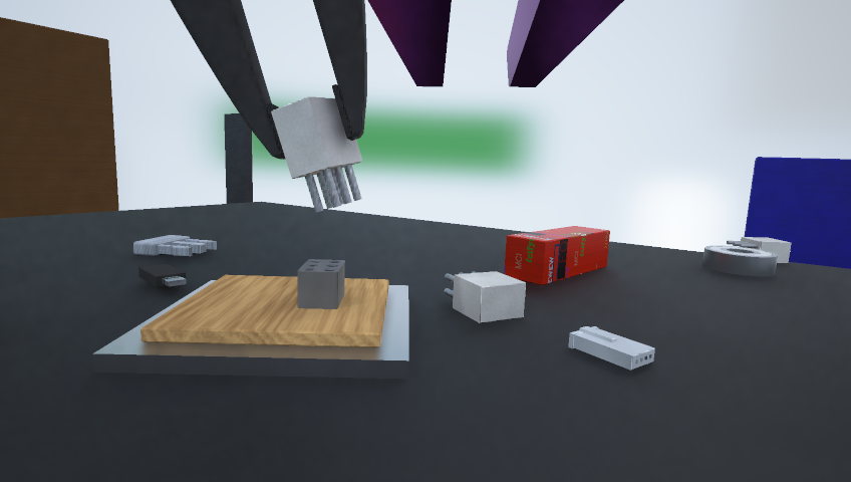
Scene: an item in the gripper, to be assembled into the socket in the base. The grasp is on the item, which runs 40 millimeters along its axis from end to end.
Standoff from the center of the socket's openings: 26.5 mm
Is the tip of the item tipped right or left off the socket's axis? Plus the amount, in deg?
17 degrees right
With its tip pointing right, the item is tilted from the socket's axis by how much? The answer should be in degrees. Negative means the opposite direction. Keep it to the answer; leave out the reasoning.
17
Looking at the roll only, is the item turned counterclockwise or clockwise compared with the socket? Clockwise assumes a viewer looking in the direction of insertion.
Clockwise
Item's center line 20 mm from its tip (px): (324,155)
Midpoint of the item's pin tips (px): (339,205)
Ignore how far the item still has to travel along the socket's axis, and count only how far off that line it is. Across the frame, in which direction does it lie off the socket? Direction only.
right
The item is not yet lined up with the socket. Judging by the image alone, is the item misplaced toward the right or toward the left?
Toward the right
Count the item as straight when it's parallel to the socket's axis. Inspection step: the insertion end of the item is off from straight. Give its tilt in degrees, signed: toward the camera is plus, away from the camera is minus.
5°
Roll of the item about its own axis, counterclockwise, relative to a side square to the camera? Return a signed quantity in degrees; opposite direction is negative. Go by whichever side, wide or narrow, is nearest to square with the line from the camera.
-32
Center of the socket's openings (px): (322,265)
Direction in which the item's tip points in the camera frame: [0.27, 0.95, 0.13]
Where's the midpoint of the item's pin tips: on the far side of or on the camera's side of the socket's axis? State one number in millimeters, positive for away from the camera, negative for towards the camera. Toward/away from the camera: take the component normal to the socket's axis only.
-12.8
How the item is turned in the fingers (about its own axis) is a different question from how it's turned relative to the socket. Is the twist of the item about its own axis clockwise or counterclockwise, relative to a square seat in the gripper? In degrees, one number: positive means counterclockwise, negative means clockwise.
-24
